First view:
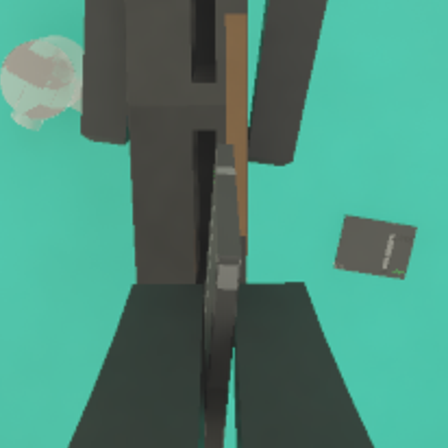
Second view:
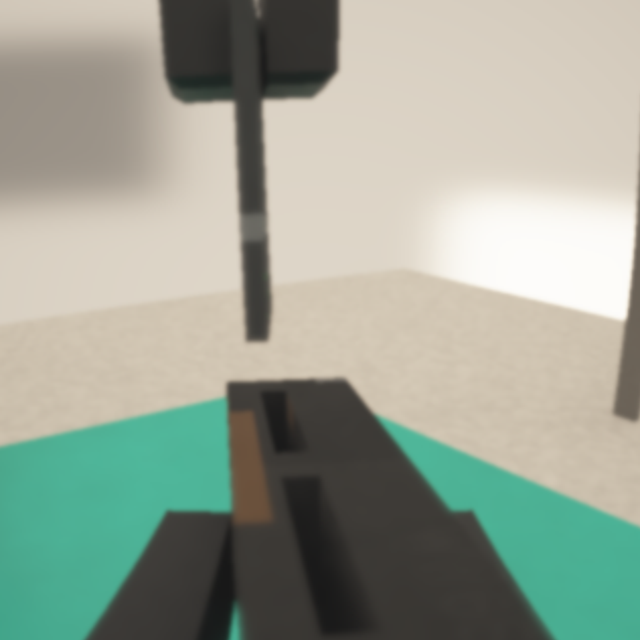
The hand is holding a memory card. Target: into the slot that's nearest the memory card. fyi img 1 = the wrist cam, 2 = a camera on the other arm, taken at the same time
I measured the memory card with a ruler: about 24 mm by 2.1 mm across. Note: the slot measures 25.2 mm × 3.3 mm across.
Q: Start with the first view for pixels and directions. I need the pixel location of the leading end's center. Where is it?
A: [217, 233]
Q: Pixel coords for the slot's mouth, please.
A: [205, 216]
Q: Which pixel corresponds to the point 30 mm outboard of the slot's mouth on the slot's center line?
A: [194, 323]
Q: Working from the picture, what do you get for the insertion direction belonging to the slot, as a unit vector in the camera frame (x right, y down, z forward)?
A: [0.02, -0.26, 0.97]
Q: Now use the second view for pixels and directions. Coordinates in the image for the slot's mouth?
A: [281, 417]
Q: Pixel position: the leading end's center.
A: [261, 323]
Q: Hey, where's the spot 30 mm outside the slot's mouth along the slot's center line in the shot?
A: [276, 137]
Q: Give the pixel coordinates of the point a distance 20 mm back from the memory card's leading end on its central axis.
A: [251, 129]
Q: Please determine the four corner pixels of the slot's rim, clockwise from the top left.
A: [259, 391], [286, 390], [310, 451], [274, 453]
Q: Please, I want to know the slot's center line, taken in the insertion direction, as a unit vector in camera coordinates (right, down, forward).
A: [0.01, 0.98, 0.17]
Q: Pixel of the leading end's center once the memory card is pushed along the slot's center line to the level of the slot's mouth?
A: [263, 423]
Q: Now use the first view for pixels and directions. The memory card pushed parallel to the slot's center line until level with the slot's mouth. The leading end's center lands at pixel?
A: [219, 202]
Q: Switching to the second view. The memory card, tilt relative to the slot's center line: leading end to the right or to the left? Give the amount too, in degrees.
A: 1.8° right
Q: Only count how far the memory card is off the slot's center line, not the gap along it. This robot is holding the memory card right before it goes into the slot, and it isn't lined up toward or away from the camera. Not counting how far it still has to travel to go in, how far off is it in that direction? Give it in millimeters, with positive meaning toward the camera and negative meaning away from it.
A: +2 mm
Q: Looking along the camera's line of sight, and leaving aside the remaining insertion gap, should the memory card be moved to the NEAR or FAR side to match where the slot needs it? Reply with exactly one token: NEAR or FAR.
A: FAR
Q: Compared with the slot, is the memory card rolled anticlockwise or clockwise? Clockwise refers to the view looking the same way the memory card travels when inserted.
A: Clockwise
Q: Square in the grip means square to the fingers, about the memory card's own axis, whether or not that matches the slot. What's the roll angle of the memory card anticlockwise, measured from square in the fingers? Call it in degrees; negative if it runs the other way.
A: -4.7
